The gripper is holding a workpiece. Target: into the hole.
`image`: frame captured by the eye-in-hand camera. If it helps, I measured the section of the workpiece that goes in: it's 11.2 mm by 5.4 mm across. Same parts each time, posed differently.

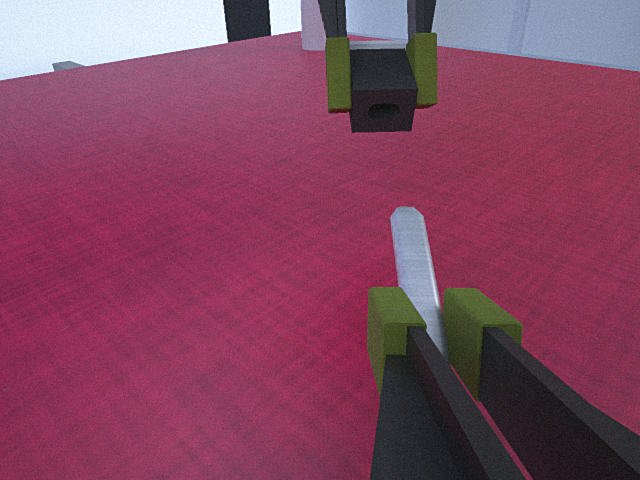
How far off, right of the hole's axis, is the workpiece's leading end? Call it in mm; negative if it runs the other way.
0
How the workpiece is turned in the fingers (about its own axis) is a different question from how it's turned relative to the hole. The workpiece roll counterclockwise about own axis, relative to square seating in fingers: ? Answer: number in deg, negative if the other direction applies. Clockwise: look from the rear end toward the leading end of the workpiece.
0
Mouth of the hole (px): (383, 111)
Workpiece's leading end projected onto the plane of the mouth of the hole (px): (383, 111)
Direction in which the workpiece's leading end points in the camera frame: [0.00, -0.75, 0.66]

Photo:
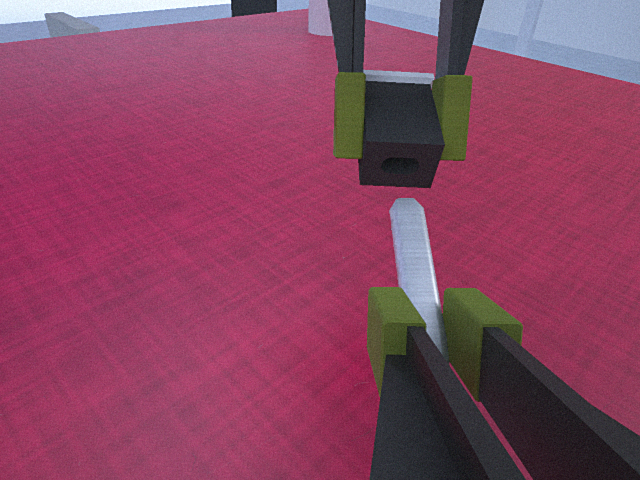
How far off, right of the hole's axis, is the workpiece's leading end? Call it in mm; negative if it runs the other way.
0
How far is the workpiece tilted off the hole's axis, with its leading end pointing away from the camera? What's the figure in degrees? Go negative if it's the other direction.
-3
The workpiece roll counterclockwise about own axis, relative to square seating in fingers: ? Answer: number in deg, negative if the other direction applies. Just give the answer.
0
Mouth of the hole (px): (400, 165)
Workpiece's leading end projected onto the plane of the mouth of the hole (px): (400, 165)
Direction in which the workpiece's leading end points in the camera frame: [-0.01, -0.81, 0.58]

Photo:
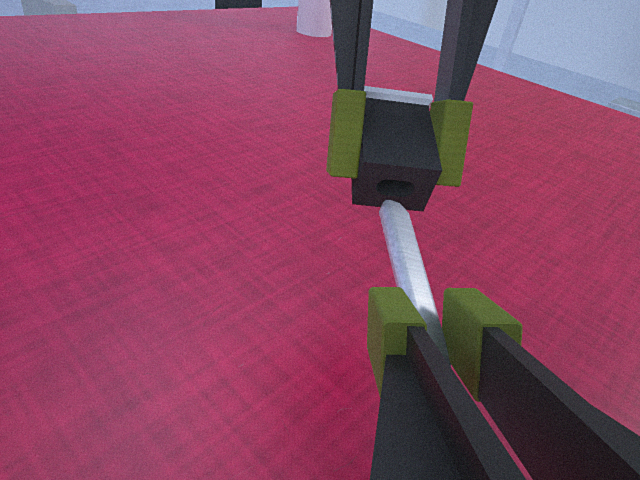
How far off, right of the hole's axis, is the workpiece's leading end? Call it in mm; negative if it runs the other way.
-2
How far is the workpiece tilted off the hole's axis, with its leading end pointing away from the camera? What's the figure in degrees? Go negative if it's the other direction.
-2
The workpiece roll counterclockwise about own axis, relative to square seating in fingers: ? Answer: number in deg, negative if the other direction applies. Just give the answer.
-30
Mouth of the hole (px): (395, 188)
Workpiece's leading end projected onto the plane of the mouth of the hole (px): (389, 185)
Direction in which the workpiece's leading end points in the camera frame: [-0.11, -0.79, 0.61]

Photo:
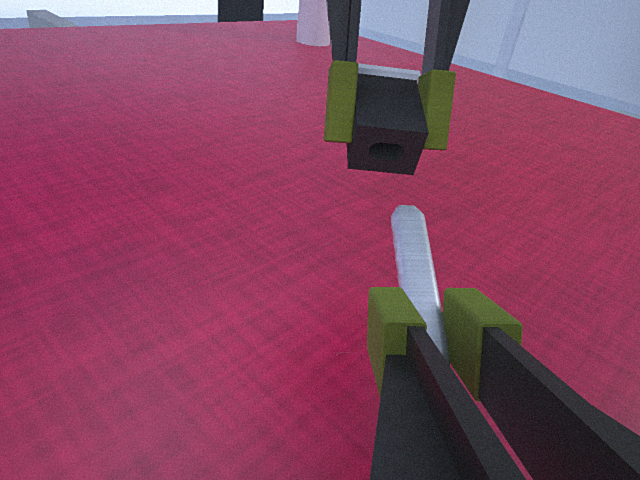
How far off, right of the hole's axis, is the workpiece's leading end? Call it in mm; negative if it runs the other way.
+4
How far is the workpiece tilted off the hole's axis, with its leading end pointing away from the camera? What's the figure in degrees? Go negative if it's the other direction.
0
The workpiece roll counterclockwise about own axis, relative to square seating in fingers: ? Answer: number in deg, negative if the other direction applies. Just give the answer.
0
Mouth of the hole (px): (386, 151)
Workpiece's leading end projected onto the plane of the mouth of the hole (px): (397, 152)
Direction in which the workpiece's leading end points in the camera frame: [0.01, -0.76, 0.65]

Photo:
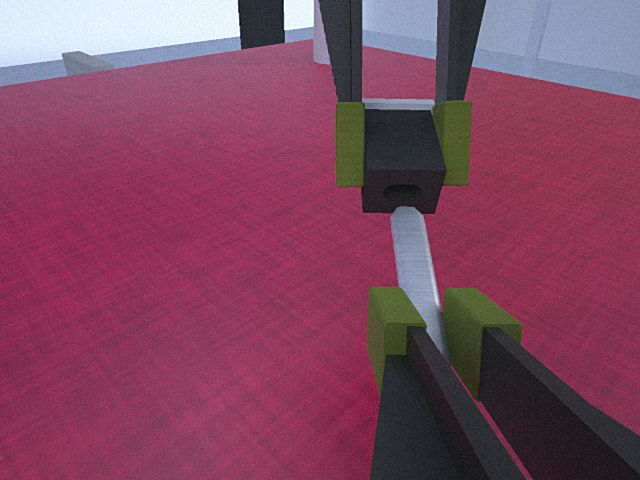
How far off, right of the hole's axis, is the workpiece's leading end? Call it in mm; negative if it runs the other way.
0
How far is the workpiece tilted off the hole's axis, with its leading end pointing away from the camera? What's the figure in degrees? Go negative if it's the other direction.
0
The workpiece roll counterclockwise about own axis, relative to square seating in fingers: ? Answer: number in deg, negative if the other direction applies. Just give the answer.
0
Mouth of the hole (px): (402, 192)
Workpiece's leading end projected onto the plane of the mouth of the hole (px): (402, 192)
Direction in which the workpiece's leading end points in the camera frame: [0.00, -0.75, 0.66]

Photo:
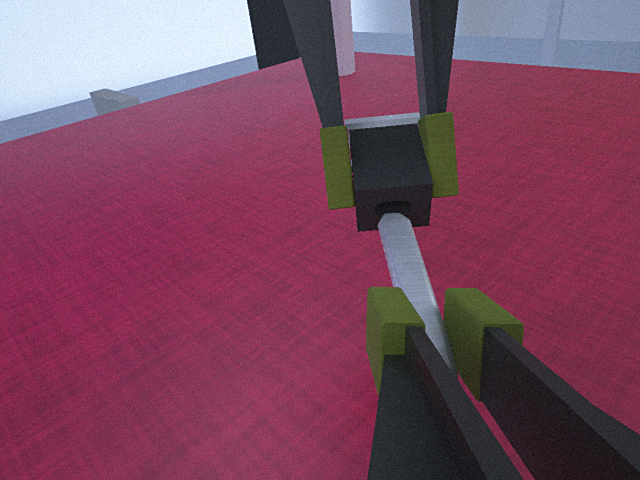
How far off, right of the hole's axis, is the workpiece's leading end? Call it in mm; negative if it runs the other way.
-1
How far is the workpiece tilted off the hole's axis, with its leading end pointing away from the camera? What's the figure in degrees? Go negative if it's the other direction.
+2
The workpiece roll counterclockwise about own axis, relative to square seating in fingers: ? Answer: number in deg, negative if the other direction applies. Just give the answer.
0
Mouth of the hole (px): (393, 209)
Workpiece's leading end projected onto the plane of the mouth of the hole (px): (390, 204)
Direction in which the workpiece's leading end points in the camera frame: [-0.09, -0.69, 0.71]

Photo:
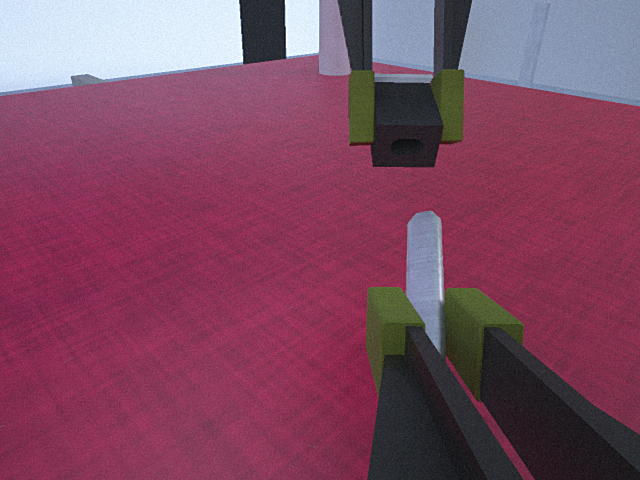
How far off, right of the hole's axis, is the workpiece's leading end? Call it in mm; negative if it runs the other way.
+1
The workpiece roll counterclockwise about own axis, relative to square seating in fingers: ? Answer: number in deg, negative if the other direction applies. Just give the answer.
+24
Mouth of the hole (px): (407, 147)
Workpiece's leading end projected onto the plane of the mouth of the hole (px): (407, 140)
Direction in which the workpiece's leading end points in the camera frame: [0.15, -0.71, 0.69]

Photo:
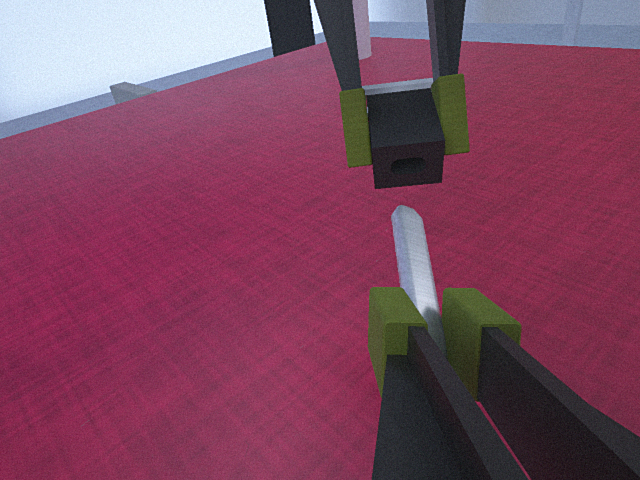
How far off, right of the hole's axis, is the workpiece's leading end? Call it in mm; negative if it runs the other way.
-4
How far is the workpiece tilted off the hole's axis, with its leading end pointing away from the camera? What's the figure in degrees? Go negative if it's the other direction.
0
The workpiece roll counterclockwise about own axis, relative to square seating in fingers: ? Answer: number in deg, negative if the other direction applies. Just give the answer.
-23
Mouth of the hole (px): (408, 166)
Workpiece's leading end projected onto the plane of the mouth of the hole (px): (397, 159)
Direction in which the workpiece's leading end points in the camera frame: [0.00, -0.75, 0.66]
